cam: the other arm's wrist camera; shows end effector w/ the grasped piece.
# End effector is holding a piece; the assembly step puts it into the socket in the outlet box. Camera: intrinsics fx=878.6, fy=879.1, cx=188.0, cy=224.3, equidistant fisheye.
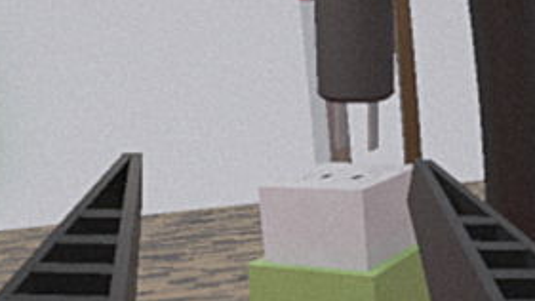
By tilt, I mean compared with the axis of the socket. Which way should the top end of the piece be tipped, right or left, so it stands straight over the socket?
It should be tipped left.
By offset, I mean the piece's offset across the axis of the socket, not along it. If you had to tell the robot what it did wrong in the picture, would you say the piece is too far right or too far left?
I'd say it's too far right.
